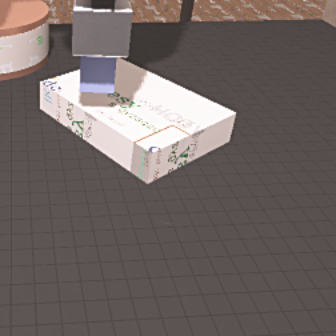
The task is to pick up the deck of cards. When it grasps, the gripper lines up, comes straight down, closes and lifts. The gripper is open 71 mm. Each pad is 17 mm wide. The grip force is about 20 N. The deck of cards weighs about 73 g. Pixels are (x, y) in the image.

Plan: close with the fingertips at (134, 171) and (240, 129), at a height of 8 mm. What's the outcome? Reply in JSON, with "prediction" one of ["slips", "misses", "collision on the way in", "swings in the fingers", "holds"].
{"prediction": "holds"}
